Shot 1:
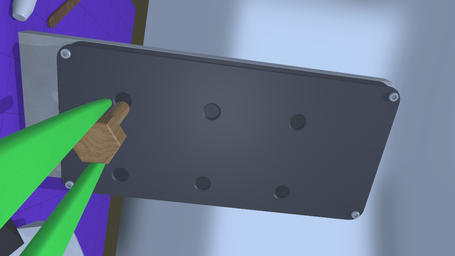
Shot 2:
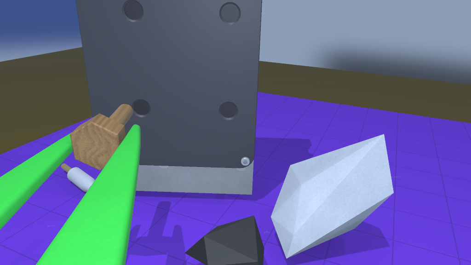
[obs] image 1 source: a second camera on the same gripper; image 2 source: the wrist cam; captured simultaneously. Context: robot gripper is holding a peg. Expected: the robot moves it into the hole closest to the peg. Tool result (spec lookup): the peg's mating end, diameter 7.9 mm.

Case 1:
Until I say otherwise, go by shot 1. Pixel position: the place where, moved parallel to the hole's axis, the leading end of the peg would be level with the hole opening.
[131, 98]

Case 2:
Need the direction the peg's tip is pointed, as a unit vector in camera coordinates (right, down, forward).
[-0.01, -0.38, 0.92]

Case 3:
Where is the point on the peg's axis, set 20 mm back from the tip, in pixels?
[111, 121]

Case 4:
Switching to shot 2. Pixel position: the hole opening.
[141, 108]

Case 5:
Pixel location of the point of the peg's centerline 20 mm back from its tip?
[114, 124]

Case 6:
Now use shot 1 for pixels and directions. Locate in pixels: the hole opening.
[122, 100]

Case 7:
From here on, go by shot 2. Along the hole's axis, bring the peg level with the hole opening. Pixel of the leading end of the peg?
[136, 99]

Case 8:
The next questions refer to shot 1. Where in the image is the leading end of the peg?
[122, 107]

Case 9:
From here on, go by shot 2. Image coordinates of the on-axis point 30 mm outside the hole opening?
[124, 128]

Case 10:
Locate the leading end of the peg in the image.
[126, 110]

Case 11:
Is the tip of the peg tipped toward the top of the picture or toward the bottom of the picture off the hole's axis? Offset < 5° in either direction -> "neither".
neither

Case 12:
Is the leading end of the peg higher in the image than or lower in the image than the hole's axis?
higher

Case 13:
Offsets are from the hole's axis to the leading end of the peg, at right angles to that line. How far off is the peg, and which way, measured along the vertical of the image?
5 mm toward the top

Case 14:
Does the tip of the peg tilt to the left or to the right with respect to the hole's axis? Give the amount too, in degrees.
2.1° left

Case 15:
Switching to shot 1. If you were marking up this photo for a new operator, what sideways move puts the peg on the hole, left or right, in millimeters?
Left, 5 mm

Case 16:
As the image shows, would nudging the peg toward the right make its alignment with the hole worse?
Yes
